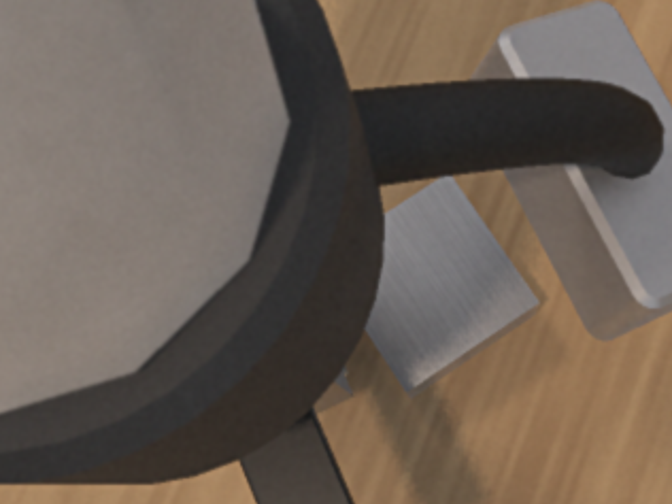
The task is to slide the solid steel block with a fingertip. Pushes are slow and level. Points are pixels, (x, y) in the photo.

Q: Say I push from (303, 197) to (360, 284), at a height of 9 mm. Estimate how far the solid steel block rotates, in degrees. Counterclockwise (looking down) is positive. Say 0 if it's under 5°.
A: 22
